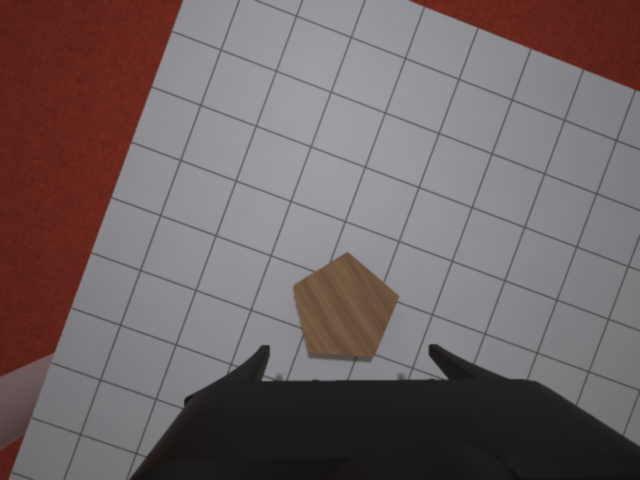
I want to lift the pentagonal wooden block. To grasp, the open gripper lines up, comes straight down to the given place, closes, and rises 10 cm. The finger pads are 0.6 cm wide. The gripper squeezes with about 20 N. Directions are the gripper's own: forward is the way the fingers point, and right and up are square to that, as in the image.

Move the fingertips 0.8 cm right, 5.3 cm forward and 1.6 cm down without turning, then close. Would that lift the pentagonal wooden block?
Yes.

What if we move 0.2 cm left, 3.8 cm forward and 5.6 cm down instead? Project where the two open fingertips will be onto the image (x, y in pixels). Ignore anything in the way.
(276, 413) and (399, 411)

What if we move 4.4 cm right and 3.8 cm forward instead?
(349, 324) and (471, 324)

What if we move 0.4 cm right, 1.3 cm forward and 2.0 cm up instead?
(281, 303) and (425, 302)

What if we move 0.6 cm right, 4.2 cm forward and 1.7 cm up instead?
(289, 297) and (410, 297)
